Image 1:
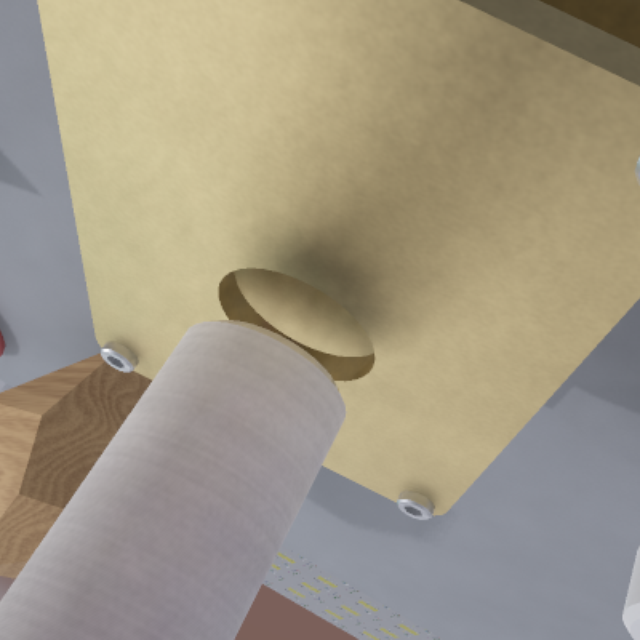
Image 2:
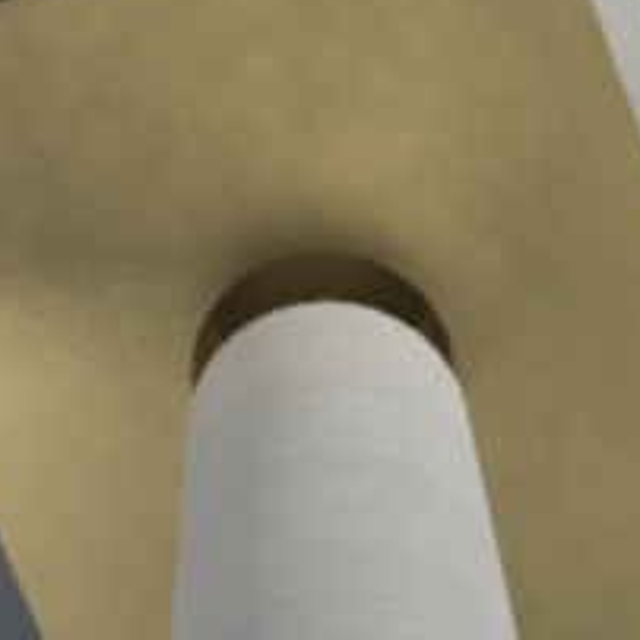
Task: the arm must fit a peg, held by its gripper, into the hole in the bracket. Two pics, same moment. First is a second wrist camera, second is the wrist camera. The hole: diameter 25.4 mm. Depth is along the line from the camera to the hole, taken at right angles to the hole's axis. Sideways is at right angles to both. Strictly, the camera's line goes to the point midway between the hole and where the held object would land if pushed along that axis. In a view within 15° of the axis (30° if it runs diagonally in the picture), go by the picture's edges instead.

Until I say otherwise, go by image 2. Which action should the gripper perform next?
It's lined up and straight, so guide it straight in.
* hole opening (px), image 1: (295, 328)
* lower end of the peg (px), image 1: (269, 369)
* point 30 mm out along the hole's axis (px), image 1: (184, 513)
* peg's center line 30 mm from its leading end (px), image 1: (150, 572)
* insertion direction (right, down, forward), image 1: [0.37, -0.71, 0.59]
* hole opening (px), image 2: (323, 377)
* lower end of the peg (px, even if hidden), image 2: (327, 423)
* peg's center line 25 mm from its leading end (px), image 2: (340, 616)
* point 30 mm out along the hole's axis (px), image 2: (339, 591)
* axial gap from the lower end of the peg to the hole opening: 7.7 mm
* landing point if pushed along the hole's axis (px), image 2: (323, 377)
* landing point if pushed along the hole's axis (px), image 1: (295, 327)
